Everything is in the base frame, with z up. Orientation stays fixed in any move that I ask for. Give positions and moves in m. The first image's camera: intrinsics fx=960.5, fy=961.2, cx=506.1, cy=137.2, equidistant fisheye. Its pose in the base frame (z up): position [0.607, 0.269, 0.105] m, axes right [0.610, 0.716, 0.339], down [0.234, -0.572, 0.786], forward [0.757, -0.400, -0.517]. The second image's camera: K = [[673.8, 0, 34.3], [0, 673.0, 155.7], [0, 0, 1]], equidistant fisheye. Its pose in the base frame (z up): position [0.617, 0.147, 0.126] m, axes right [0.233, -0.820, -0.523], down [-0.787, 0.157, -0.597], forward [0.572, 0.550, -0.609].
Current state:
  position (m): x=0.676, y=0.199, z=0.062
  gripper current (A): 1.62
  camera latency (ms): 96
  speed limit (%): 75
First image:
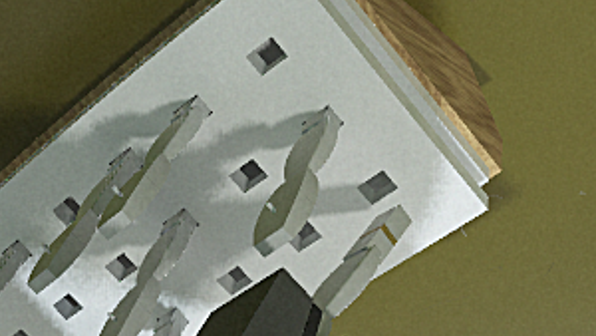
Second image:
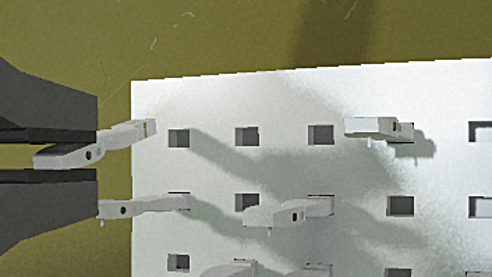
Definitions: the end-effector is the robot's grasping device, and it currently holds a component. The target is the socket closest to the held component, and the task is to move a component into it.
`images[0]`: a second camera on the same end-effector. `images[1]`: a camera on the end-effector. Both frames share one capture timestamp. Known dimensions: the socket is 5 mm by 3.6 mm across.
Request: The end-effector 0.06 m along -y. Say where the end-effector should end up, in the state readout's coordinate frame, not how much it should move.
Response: x=0.676, y=0.139, z=0.062
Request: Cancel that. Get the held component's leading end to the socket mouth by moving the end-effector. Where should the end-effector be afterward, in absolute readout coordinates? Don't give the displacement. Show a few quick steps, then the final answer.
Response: Now at x=0.676, y=0.199, z=0.062
Move by x=0.003, y=-0.003, z=-0.008
x: 0.676 + 0.003 = 0.679
y: 0.199 - 0.003 = 0.196
z: 0.062 - 0.008 = 0.054
Answer: x=0.679, y=0.196, z=0.054
